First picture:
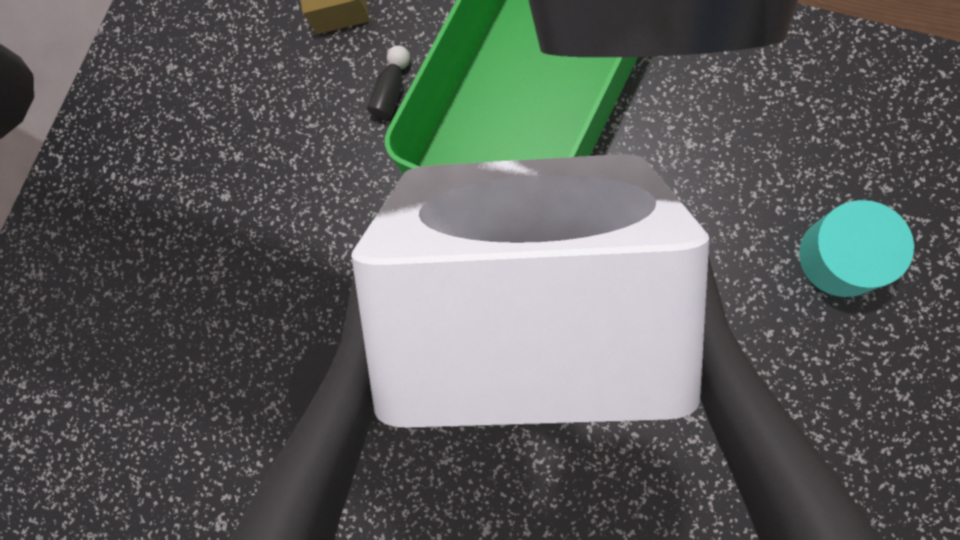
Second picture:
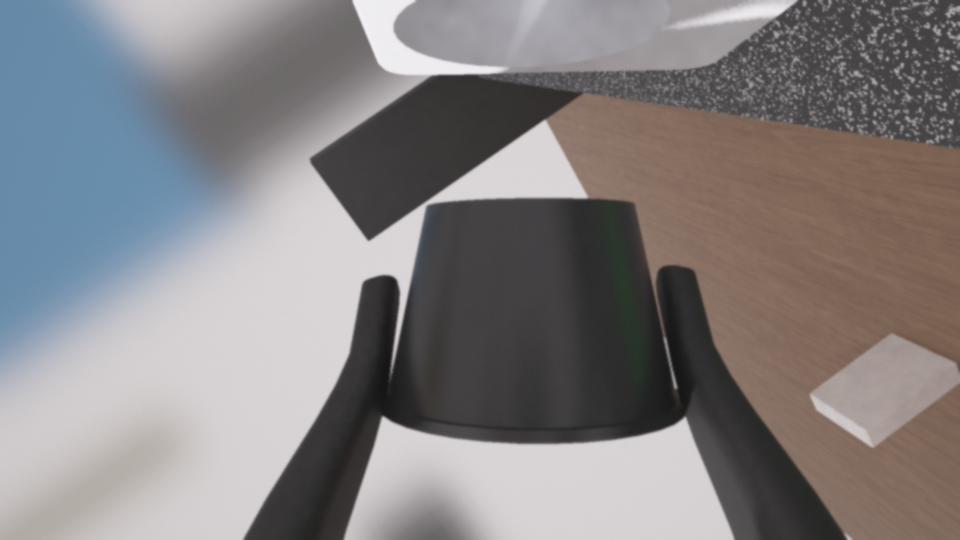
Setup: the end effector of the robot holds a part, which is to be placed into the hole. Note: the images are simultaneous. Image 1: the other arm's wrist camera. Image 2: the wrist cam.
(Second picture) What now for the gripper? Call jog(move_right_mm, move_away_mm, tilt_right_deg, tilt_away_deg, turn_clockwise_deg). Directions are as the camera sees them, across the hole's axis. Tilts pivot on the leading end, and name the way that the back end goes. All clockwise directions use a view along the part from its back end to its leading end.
jog(0.8, -20.9, 1, 0, 0)
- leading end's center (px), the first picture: (657, 43)
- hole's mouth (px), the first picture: (535, 203)
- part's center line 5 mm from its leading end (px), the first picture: (659, 10)
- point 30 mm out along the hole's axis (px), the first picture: (527, 22)
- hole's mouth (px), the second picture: (529, 29)
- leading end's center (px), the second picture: (529, 206)
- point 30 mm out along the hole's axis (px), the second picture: (534, 227)
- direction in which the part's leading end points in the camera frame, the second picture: [0.00, -1.00, -0.02]
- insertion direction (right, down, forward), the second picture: [-0.03, -1.00, -0.02]
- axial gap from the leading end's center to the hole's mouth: 25.3 mm
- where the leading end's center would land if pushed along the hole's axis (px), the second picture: (525, 67)
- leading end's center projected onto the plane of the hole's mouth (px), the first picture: (654, 195)
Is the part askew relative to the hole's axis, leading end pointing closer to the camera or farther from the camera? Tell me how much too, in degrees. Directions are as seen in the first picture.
farther, 1.3°
